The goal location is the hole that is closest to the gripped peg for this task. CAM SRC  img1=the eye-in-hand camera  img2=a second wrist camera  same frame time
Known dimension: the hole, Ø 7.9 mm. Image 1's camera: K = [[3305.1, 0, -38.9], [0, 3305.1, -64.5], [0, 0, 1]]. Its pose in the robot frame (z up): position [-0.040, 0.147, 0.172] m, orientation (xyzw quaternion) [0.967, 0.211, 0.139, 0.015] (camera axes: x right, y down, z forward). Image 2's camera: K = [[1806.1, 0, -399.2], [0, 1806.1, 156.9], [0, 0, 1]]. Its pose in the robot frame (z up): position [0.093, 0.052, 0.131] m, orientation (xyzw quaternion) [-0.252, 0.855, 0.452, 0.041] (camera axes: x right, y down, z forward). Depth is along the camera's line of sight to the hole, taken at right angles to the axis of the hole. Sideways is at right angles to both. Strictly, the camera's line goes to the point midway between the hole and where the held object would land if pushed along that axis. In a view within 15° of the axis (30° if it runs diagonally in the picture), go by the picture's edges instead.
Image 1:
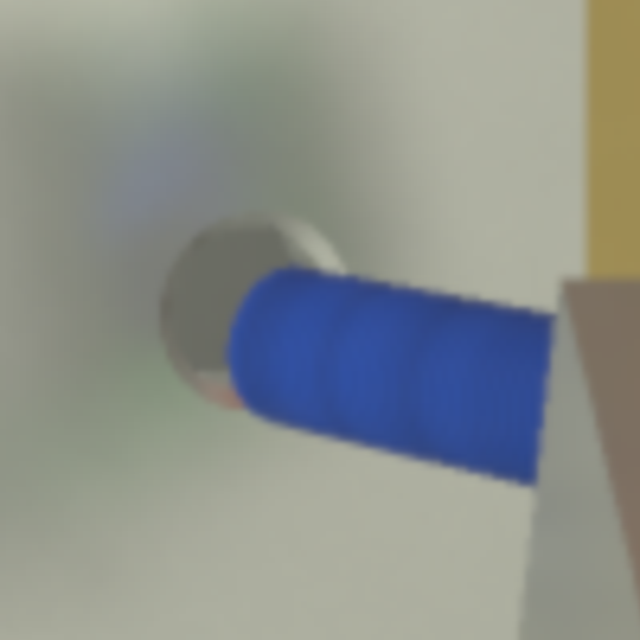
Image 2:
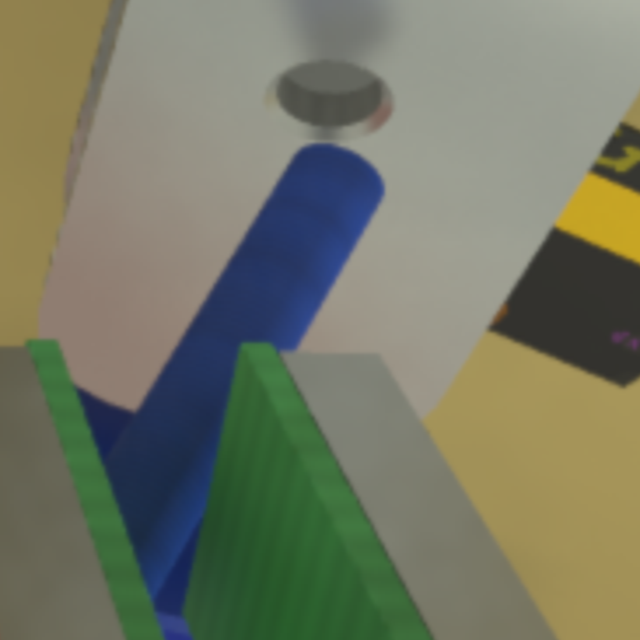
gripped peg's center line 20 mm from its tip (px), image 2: [226, 363]
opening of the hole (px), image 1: [255, 311]
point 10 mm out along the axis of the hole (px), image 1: [333, 355]
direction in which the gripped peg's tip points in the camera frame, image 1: [-0.56, -0.04, 0.83]
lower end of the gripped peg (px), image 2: [337, 178]

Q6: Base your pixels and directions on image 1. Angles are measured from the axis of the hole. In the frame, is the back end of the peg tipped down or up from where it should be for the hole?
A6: up
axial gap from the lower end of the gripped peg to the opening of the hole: 7.7 mm
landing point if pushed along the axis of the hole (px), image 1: [233, 312]
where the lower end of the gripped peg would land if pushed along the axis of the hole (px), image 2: [342, 105]
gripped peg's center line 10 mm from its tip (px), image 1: [440, 377]

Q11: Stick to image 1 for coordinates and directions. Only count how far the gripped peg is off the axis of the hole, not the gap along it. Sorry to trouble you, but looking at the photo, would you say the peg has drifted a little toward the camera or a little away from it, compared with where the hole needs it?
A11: toward

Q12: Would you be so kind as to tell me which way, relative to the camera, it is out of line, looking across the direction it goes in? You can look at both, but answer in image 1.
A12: Toward the camera
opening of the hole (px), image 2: [328, 102]

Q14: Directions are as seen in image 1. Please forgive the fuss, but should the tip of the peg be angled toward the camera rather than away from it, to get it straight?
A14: No

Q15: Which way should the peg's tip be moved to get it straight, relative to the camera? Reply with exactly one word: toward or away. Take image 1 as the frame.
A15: away
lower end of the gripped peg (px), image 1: [290, 345]
